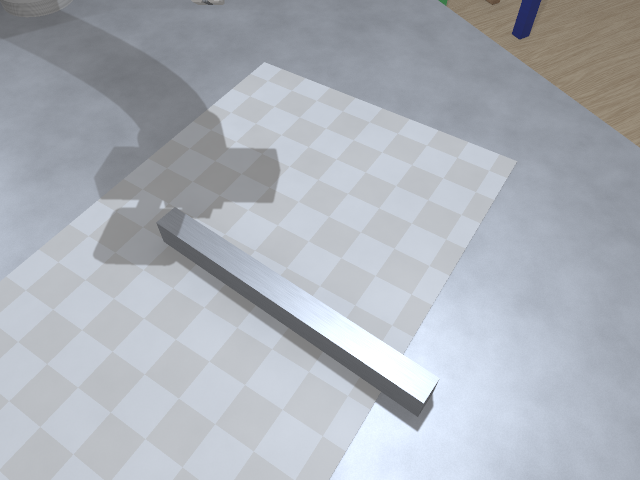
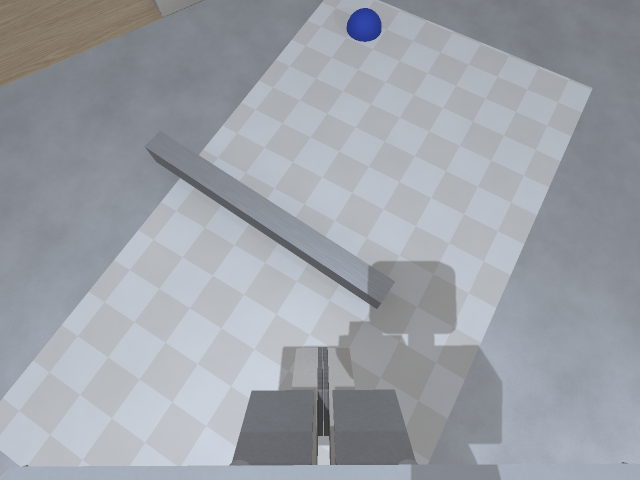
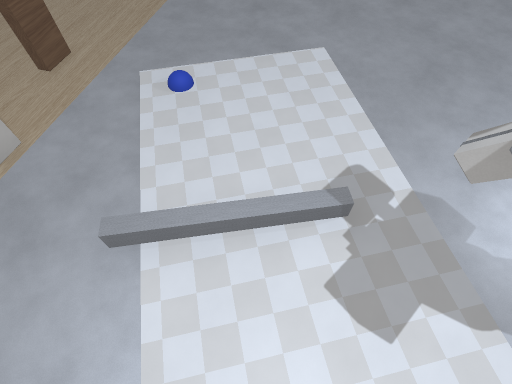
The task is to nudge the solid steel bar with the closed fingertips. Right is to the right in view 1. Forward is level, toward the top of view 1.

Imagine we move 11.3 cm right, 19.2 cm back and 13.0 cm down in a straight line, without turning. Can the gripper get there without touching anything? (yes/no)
yes
